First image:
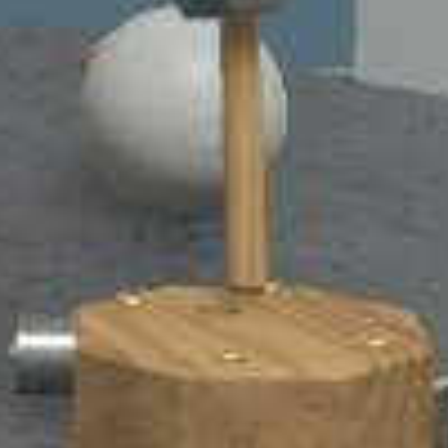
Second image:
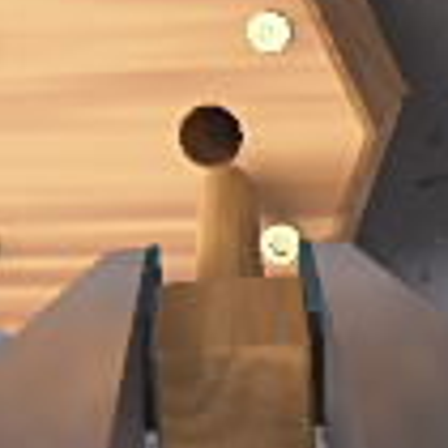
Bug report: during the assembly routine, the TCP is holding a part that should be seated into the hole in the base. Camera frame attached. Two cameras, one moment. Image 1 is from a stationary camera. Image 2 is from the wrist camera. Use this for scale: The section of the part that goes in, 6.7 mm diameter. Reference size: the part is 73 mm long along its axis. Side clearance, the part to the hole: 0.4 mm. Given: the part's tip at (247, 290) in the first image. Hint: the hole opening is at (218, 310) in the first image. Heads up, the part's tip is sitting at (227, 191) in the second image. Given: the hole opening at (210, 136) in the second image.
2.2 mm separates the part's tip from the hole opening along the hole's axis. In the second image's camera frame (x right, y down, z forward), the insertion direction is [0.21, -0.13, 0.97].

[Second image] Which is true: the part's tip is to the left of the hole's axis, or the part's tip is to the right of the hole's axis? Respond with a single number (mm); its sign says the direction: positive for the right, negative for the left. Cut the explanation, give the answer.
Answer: 2.4

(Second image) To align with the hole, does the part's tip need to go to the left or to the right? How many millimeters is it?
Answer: left, 2.4 mm

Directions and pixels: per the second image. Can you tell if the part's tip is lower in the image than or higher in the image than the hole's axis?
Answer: lower

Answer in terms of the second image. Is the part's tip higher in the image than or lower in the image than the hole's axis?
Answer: lower

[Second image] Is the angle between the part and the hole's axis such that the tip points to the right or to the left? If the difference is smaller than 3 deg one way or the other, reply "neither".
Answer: left

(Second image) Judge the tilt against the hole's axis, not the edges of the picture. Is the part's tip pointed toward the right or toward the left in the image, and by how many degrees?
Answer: Toward the left, 11.7°
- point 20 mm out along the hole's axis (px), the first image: (219, 185)
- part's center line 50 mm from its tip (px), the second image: (231, 330)
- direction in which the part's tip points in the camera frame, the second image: [0.01, -0.18, 0.98]
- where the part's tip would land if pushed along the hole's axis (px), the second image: (230, 188)
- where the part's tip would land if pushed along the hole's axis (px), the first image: (246, 304)
